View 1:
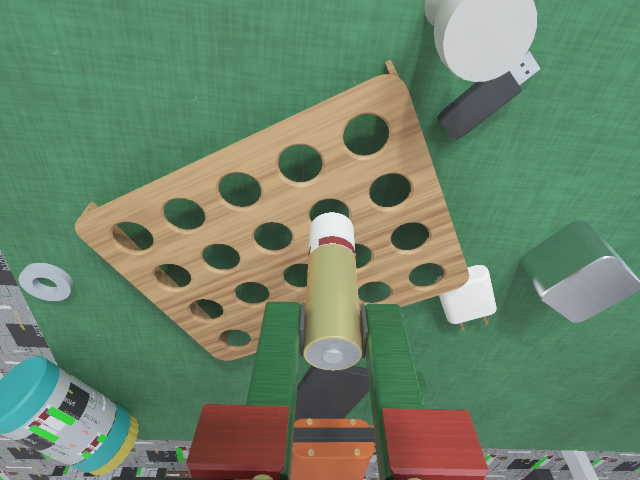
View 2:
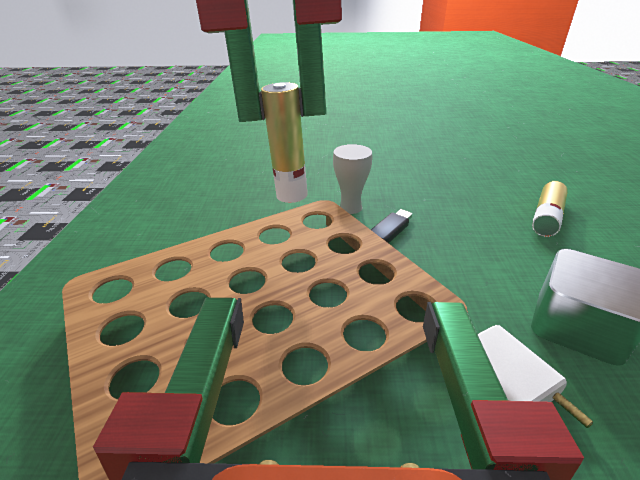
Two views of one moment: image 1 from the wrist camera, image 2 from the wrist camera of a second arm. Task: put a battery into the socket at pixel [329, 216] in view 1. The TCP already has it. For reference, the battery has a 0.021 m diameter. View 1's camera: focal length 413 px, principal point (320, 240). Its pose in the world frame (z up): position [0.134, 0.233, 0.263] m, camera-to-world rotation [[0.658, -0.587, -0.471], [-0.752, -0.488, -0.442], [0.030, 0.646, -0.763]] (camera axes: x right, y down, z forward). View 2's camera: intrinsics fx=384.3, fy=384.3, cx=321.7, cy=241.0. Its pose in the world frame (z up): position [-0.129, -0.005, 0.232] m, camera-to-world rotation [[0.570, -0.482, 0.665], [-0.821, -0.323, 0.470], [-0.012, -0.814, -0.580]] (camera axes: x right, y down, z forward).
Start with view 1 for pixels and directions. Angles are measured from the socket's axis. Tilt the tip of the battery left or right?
Left

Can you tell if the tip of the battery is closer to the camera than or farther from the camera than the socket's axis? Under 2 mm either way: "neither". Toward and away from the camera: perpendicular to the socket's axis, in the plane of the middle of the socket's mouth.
Closer

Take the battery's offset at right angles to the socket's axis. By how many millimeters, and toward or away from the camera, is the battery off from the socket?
22 mm toward the camera.

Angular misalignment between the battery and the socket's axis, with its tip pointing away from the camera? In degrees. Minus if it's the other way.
0

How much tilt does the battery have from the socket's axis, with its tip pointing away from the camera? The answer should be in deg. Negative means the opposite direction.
0

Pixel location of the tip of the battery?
(331, 229)

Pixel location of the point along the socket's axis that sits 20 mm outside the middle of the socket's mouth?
(331, 238)

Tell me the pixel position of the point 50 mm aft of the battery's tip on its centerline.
(332, 310)

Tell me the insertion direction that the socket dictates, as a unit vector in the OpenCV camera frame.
[-0.03, -0.65, 0.76]

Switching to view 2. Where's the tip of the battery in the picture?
(292, 195)

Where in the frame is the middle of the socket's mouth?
(298, 260)

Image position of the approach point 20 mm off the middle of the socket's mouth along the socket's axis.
(297, 236)

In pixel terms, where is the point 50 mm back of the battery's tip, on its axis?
(283, 121)

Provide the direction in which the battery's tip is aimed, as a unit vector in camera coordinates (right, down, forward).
[0.06, 0.80, 0.59]

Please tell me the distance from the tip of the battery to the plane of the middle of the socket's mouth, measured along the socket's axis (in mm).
39 mm

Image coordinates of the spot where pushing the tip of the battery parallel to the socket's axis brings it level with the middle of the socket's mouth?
(295, 242)

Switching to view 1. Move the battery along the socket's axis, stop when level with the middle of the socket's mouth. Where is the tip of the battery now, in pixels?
(328, 185)
